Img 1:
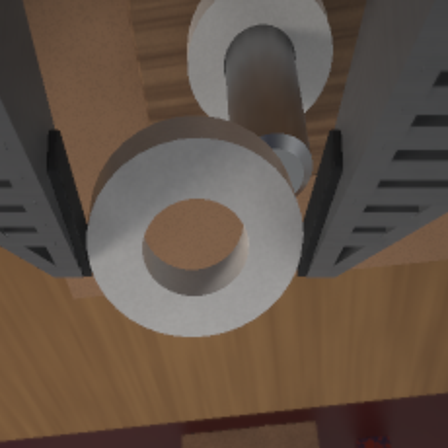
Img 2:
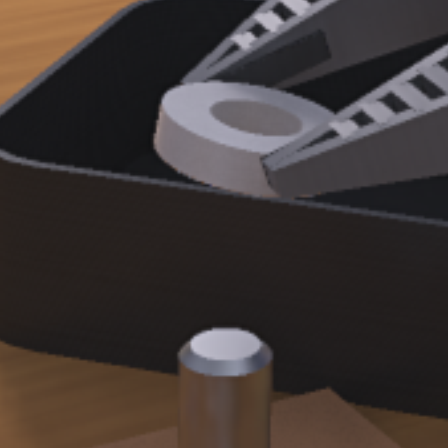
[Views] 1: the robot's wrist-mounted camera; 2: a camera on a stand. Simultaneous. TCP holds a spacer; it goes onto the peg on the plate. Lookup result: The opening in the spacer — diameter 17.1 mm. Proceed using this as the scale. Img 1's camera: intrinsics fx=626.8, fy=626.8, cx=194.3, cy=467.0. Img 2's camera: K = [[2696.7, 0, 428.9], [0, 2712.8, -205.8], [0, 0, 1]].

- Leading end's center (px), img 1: (193, 224)
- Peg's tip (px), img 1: (273, 177)
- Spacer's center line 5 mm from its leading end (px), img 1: (194, 240)
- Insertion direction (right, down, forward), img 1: [-0.01, -0.86, 0.51]
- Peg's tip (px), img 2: (225, 344)
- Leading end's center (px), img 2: (248, 159)
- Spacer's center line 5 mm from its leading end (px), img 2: (253, 133)
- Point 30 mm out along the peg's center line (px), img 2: (228, 184)
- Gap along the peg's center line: 26.9 mm
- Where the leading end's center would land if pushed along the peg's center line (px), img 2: (246, 297)
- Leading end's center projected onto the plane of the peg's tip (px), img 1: (191, 130)
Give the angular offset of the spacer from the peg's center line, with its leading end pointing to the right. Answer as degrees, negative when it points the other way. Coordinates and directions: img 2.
-10
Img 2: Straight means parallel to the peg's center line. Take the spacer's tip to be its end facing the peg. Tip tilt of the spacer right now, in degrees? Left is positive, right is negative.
+10°
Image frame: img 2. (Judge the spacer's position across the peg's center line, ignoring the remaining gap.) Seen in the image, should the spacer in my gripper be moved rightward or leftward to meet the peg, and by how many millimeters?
Leftward, 3.5 mm
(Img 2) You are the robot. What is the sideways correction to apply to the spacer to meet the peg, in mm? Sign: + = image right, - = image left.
-3.5 mm
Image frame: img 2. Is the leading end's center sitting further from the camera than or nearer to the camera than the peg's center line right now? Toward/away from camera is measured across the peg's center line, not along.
Further
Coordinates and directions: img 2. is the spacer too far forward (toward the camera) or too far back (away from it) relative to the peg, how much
too far back, 19.0 mm
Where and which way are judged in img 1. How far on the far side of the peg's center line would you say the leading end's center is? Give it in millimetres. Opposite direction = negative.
-11.9
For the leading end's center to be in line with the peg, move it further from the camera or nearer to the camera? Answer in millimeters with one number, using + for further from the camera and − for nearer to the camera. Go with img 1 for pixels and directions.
+11.9
